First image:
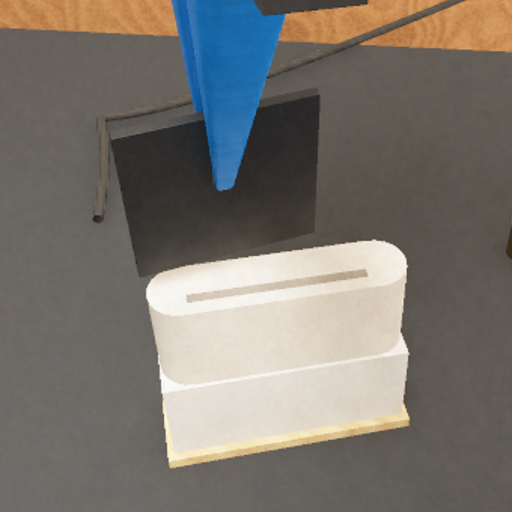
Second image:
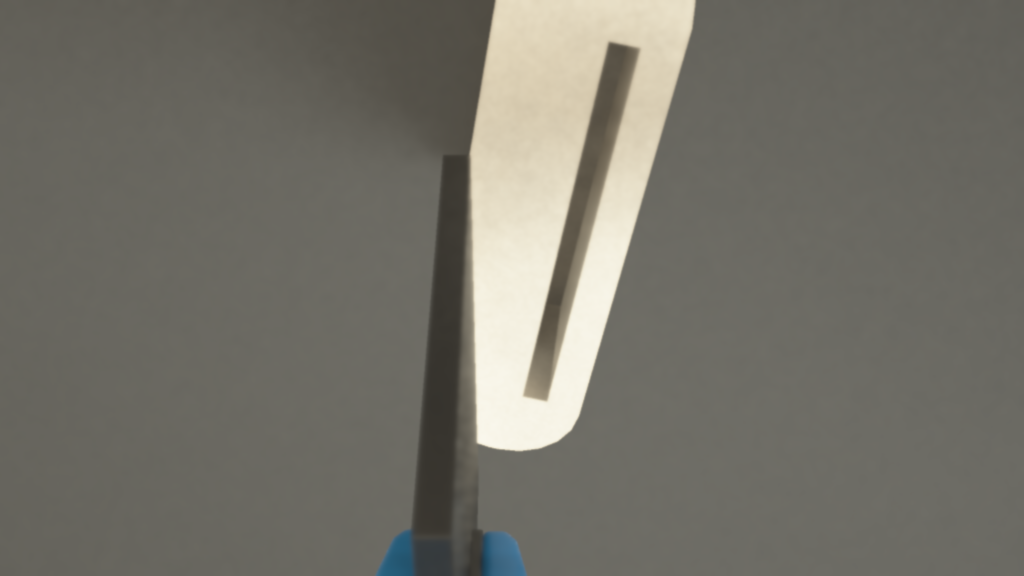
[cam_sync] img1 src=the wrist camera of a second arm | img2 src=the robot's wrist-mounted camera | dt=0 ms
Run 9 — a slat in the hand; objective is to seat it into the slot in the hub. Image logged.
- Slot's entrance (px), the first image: [278, 285]
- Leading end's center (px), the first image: [228, 251]
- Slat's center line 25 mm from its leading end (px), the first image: [224, 198]
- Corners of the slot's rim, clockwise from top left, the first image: [185, 294], [365, 268], [368, 276], [186, 303]
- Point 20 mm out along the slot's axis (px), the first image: [276, 240]
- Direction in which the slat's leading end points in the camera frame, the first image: [-0.04, 0.63, 0.78]
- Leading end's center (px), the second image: [463, 337]
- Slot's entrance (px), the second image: [574, 243]
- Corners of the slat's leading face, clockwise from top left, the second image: [443, 154], [470, 154], [478, 480], [456, 480]
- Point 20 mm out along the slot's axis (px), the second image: [561, 338]
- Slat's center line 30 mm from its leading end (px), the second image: [455, 503]
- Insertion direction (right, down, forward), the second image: [0.12, -0.61, 0.78]
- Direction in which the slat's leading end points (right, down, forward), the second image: [0.00, -0.63, 0.78]
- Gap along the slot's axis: 7 mm
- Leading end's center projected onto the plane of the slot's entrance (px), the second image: [470, 305]
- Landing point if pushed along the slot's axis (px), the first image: [229, 267]
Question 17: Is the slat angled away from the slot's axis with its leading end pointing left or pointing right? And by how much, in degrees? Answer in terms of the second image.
Left, 7 degrees
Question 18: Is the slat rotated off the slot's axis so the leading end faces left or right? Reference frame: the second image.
Left
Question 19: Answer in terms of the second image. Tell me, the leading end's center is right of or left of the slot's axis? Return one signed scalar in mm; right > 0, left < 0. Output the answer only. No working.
-13
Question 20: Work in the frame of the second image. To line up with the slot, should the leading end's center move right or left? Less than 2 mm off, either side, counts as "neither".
Right
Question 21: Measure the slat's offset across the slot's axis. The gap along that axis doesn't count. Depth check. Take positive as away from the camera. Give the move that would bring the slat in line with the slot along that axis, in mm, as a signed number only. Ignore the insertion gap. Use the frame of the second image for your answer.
-14
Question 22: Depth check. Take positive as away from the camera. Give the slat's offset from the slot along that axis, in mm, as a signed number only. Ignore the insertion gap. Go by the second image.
+14
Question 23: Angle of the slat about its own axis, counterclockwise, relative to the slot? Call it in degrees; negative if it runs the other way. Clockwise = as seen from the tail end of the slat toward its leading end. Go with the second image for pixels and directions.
+9
